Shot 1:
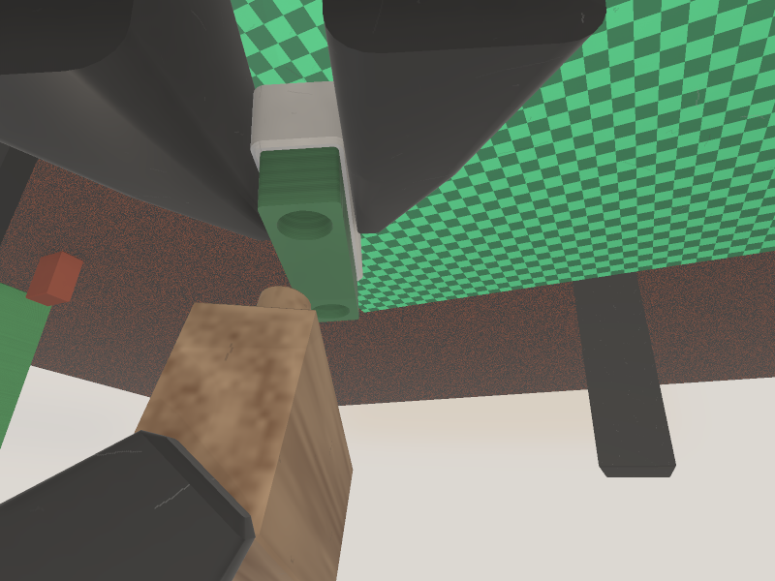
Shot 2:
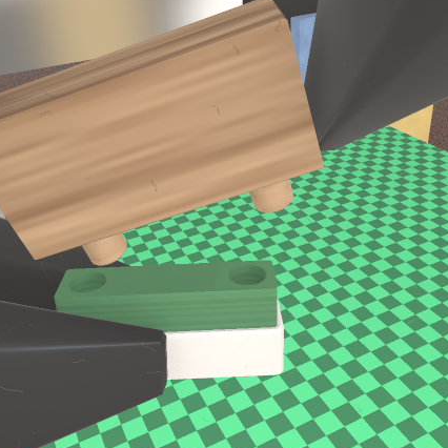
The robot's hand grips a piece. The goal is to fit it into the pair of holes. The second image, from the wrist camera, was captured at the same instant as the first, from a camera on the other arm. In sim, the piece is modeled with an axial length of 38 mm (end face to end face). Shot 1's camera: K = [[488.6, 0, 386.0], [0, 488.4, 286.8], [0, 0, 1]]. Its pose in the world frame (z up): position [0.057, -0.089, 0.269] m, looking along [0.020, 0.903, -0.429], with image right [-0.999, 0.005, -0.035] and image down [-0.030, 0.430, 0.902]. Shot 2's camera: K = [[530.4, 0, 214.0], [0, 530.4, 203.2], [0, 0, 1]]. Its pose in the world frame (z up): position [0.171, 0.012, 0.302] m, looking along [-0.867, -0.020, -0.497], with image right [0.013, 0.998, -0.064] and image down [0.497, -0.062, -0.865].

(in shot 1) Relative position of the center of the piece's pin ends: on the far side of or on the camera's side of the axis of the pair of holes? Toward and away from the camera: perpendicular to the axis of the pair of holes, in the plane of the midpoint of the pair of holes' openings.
far side

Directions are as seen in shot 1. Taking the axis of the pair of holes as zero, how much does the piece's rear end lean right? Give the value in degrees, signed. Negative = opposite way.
-12

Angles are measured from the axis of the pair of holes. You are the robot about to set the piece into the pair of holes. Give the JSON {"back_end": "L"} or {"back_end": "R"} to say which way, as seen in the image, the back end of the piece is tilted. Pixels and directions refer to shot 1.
{"back_end": "L"}

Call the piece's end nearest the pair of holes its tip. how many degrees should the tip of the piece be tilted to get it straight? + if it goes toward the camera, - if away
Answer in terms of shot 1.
+15°

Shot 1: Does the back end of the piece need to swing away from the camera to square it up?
Yes

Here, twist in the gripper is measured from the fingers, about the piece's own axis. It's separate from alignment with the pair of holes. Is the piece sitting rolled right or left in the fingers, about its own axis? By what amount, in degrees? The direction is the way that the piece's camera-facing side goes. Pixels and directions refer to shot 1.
left, 1°

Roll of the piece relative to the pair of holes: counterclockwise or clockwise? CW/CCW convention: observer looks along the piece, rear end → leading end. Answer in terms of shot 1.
counterclockwise

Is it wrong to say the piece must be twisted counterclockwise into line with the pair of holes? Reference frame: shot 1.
Yes
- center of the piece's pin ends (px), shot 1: [304, 360]
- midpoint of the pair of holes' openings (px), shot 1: [320, 276]
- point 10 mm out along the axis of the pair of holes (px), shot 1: [320, 324]
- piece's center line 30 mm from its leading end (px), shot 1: [263, 522]
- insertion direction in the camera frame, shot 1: [-0.07, -0.91, 0.41]
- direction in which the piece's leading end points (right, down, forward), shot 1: [0.11, -0.76, 0.64]
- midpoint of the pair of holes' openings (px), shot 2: [167, 278]
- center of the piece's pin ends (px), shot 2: [190, 228]
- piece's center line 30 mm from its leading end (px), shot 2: [135, 105]
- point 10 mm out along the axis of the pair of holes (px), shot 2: [163, 240]
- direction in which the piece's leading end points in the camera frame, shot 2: [0.32, 0.78, 0.54]
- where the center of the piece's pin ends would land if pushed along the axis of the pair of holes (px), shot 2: [195, 286]
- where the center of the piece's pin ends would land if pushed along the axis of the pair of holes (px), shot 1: [304, 291]
